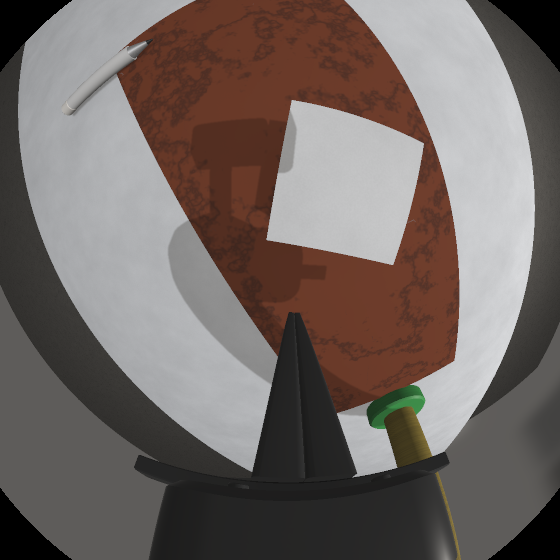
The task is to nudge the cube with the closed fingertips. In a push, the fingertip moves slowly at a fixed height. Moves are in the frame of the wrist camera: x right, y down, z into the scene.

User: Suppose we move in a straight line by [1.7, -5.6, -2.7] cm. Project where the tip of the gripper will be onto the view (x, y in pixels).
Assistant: [329, 216]

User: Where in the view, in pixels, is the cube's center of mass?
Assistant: [335, 183]

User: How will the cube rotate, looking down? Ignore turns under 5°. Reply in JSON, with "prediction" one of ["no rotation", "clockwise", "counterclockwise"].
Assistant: {"prediction": "no rotation"}

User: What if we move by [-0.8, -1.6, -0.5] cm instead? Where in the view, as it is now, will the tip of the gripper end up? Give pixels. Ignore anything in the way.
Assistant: [279, 295]

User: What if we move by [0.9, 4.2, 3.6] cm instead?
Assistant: [301, 362]

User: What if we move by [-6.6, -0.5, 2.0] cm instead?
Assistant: [199, 307]

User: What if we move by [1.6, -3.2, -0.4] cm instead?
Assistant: [320, 267]
